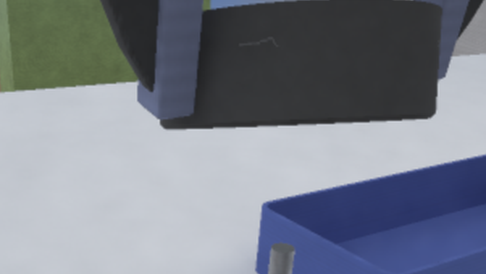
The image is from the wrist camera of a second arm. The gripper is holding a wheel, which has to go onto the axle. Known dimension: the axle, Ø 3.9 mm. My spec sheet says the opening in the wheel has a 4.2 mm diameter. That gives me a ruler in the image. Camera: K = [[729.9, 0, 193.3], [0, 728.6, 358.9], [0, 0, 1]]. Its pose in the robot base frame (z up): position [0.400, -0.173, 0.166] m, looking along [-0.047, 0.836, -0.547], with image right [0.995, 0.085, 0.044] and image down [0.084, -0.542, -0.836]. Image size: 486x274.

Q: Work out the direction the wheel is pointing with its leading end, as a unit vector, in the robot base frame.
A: [0.11, -0.25, -0.96]
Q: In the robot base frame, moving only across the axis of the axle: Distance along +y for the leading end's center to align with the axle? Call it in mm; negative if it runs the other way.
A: -13.3
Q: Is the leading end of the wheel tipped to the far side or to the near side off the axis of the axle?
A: near side
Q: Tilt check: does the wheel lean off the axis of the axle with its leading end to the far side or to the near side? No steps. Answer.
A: near side
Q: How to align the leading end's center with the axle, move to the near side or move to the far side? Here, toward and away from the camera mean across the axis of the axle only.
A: near side
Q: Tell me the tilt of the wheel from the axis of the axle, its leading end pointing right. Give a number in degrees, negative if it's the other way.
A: 7
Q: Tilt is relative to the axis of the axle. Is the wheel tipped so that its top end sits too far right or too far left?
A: left
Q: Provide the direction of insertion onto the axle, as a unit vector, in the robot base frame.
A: [0.00, 0.00, -1.00]
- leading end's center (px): (294, 123)
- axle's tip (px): (283, 247)
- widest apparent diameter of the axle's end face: 24 px
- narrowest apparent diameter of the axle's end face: 10 px
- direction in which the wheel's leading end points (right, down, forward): [0.04, 0.95, 0.31]
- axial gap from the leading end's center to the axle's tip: 16.8 mm
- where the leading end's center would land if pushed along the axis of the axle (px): (283, 217)
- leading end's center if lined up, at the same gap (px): (295, 147)
